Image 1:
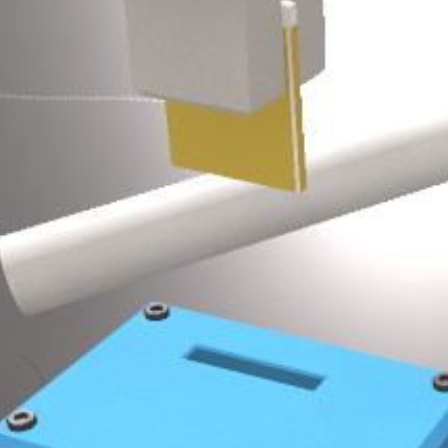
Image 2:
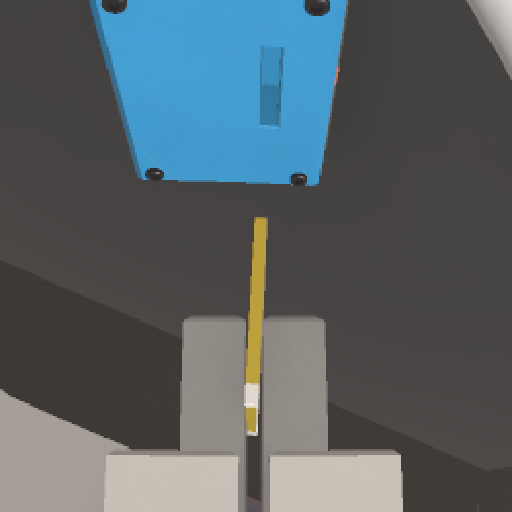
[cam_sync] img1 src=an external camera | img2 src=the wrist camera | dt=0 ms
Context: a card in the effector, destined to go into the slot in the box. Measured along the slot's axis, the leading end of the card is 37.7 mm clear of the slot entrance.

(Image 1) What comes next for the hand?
It's lined up and straight, so guide it straight in.

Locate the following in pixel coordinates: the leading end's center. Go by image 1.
(238, 177)

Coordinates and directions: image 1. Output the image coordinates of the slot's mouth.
(253, 367)

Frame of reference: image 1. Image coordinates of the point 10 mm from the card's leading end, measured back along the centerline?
(234, 121)

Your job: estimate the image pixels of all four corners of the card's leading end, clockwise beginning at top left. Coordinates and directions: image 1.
(171, 166), (179, 161), (306, 188), (300, 193)

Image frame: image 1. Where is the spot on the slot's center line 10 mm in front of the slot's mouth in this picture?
(249, 319)

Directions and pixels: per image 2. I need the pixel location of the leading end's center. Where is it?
(260, 249)

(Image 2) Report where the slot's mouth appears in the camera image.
(269, 90)

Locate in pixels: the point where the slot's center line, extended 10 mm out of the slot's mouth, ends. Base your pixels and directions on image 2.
(267, 127)

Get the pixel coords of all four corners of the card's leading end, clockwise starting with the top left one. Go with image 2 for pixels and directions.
(254, 216), (267, 217), (265, 276), (254, 276)

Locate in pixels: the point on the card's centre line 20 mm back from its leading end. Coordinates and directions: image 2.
(255, 353)

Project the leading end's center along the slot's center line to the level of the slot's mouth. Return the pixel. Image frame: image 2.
(268, 91)

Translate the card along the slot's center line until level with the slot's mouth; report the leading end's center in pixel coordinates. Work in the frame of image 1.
(255, 367)

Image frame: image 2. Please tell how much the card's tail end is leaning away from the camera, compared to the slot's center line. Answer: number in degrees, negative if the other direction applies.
0.2
